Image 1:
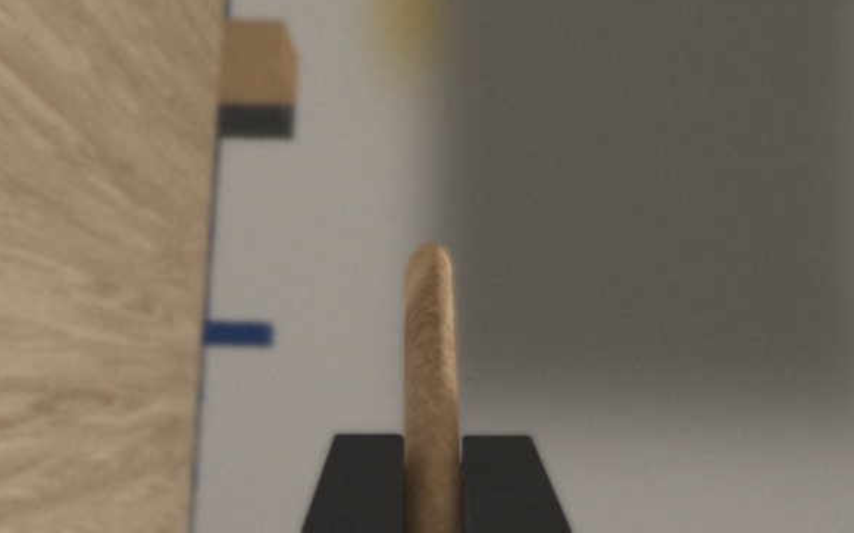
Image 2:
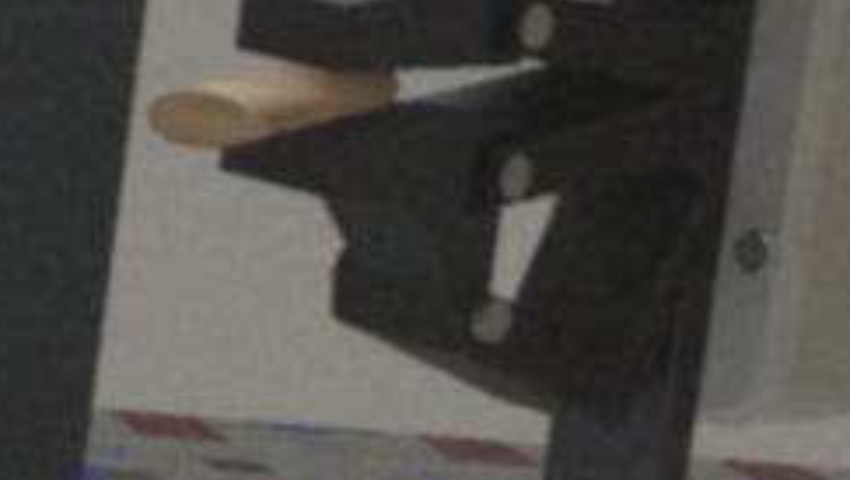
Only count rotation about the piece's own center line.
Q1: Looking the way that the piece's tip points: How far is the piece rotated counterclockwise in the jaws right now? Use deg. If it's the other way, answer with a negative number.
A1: -4

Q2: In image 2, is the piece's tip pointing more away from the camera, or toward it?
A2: Toward
